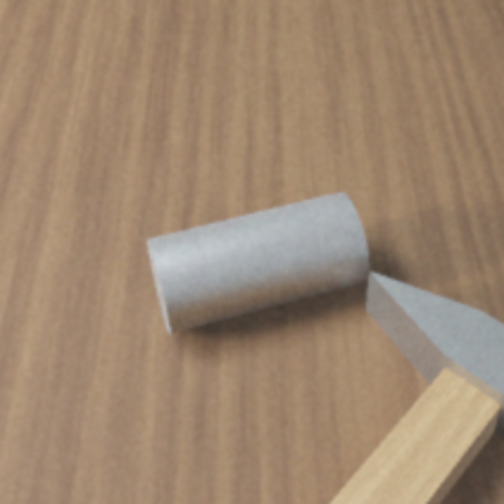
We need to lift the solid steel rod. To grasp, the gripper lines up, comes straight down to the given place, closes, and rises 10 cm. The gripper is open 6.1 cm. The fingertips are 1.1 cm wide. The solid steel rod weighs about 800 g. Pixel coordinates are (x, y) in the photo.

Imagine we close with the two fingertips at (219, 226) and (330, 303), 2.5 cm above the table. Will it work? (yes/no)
no
